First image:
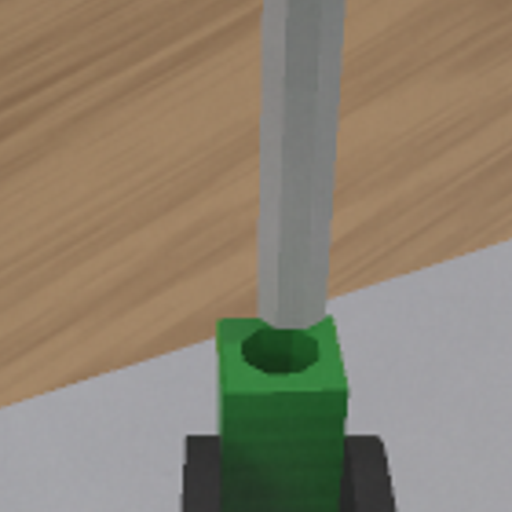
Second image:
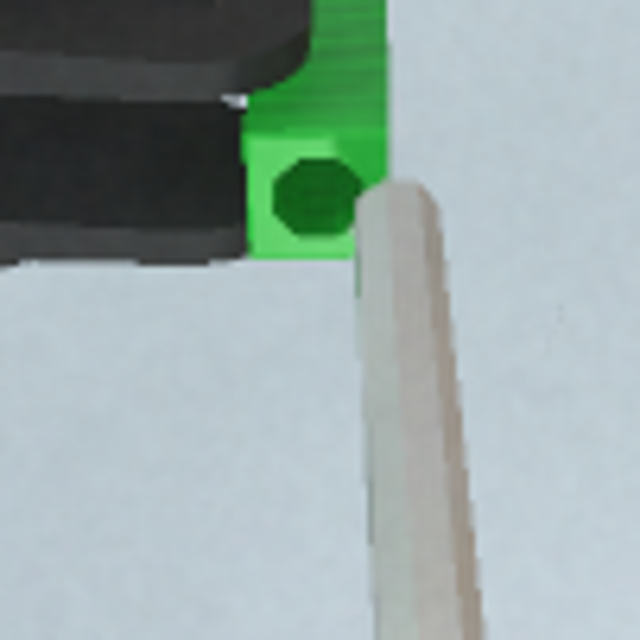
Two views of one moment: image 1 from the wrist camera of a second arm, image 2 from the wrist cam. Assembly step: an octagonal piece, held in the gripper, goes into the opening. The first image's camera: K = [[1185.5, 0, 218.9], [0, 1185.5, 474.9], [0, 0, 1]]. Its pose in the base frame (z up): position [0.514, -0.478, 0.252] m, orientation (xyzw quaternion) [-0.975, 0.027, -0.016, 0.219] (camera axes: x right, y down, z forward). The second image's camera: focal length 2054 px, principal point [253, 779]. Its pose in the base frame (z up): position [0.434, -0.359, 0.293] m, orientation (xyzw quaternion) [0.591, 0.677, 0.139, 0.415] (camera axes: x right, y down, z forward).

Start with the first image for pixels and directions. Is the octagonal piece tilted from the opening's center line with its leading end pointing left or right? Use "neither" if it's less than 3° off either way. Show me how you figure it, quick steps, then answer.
Leading end at [291, 309]
30 mm back along its center line: [303, 12]
If it were straight, that would be at [304, 15]
The difference has a component of 1.3 px left
At about 11.84 px/mm, that's 1.3 / 11.84 = 0.1 mm
Its back end leans asin(0.1 / 30) = 0° that way
Answer: neither

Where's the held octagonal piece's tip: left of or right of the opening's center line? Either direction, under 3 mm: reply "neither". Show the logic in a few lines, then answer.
Leading end at [291, 309], opening at [280, 350]
Gap along the axis ≈ 0.2 mm
Pushed straight in, it lands at [291, 311]
Its miss has a component of 9.2 px right
Scale that way ≈ 10.04 px/mm
Offset = 9.2 / 10.04 = 0.9 mm
Answer: neither

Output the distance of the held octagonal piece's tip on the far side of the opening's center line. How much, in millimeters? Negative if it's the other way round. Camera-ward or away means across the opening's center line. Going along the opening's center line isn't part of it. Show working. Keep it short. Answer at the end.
The first image: leading end at [291, 309], opening at [280, 350]
The second image: leading end at [395, 217], opening at [318, 198]
Let g be the gap along the axis, d the offset away from the first image's camera, and s the offset to the right in the first image
s ≈ 0.9 mm
In the first image it looks 4.1 mm out along the axis: 0.8 g + 0.6 d = 4.1
In the second image it looks 6.5 mm across the axis (right is positive): 1.0 d - 0.1 s = 6.5
Solving: g = 0.2 mm, d = 6.6 mm
Answer: 6.6
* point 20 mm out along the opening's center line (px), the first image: [287, 163]
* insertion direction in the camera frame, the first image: [0.00, 0.73, 0.68]
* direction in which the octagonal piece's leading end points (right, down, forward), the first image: [0.01, 0.75, 0.66]
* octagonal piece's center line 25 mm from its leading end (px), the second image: [409, 396]
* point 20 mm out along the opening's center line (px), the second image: [316, 338]
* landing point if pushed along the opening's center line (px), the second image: [395, 215]
